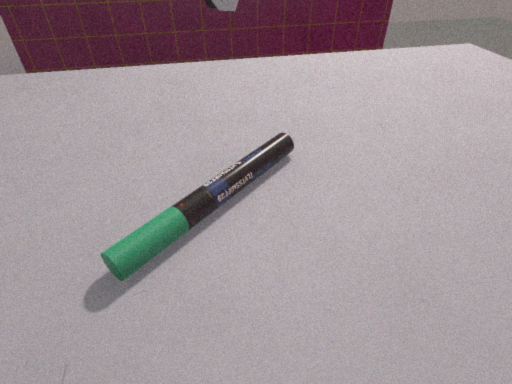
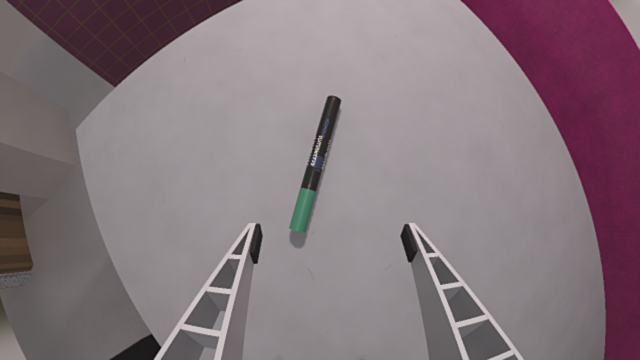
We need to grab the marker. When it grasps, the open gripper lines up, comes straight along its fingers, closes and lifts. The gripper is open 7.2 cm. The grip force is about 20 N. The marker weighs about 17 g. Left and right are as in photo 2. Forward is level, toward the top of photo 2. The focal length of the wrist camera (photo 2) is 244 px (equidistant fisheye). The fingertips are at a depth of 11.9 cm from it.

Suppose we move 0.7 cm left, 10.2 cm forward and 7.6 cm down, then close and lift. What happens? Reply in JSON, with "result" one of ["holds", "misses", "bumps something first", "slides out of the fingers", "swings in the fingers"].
{"result": "misses"}

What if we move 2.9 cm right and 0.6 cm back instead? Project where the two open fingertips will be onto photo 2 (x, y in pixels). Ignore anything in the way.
[319, 241] and [448, 236]

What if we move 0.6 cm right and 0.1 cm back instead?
[273, 232] and [412, 231]

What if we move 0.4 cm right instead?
[269, 229] and [409, 229]

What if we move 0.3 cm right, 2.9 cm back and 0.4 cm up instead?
[267, 286] and [409, 283]
